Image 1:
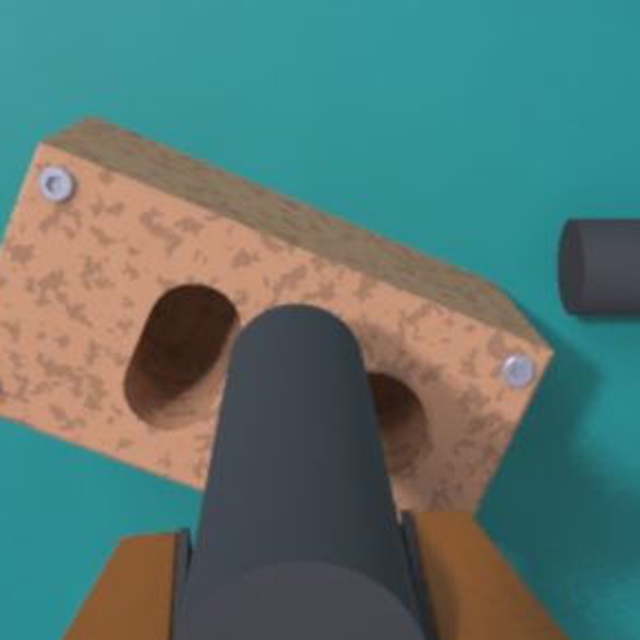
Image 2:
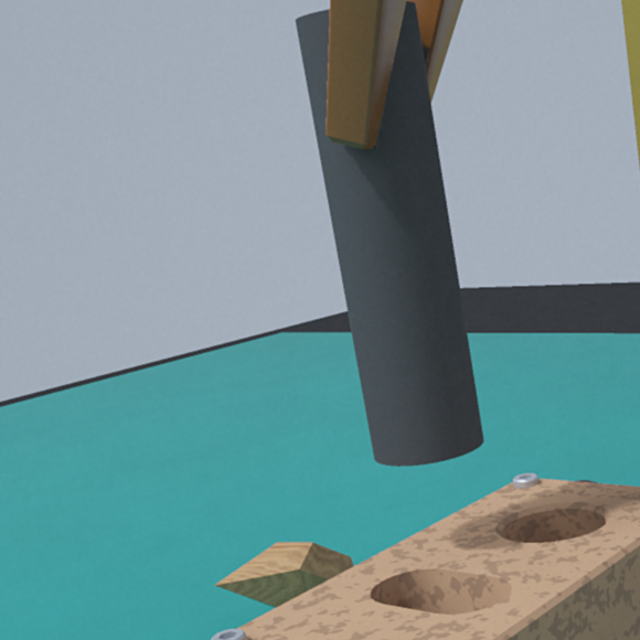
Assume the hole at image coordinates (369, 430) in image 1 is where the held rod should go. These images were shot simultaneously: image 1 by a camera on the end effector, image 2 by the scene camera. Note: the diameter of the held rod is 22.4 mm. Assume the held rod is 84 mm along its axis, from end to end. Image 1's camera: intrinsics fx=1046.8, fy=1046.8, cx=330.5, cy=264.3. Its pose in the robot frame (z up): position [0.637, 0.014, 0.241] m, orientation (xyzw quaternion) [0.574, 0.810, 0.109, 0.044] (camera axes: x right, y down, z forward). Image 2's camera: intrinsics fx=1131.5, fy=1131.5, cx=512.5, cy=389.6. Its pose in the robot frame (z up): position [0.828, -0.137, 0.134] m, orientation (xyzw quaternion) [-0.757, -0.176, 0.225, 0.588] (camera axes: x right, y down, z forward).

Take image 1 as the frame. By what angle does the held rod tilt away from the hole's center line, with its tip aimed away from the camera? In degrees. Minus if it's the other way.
1
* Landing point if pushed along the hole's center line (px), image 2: (445, 550)
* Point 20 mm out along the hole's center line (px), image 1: (379, 474)
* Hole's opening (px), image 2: (552, 521)
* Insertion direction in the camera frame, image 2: [0.13, 0.97, 0.21]
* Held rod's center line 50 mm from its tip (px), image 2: (387, 199)
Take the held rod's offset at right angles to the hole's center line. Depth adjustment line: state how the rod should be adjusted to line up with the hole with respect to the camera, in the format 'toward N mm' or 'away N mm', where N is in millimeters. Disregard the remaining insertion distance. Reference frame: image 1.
away 21.9 mm
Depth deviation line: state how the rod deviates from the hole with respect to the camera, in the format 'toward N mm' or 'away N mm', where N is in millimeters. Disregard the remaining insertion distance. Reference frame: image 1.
toward 21.9 mm
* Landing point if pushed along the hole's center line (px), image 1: (293, 330)
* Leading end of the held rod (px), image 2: (429, 448)
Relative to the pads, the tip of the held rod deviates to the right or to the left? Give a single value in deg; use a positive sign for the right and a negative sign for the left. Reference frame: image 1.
2
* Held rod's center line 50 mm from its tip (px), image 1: (298, 502)
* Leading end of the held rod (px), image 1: (296, 368)
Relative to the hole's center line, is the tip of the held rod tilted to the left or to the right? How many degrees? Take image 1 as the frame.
Right, 1 degree
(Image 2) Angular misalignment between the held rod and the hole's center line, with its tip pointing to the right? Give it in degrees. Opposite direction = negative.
1
